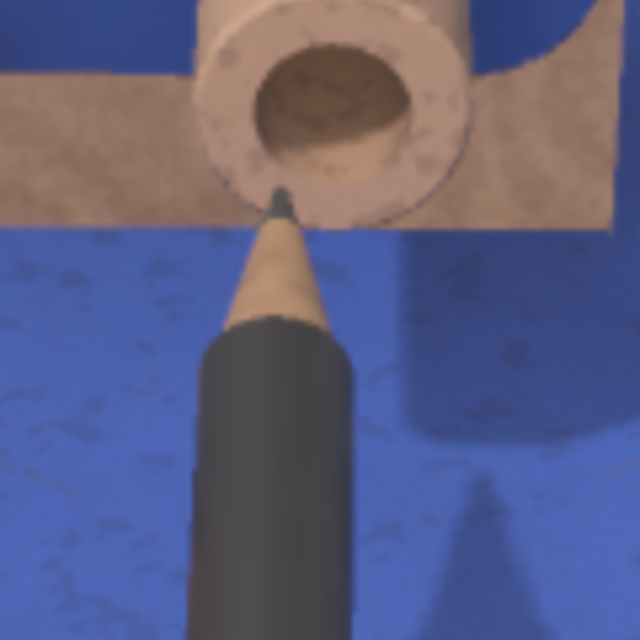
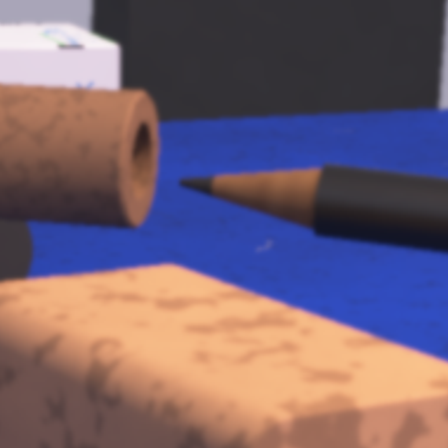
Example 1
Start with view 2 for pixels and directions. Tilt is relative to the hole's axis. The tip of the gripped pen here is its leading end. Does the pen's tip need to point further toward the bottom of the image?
Yes

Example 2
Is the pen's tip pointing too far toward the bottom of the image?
No

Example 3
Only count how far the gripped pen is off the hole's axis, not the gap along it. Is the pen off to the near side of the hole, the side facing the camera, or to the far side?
near

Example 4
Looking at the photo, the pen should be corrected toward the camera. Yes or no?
No

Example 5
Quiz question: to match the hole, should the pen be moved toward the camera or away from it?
Away from it

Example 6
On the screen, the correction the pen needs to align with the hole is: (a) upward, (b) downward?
(a) upward

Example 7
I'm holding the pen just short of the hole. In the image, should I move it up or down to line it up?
up
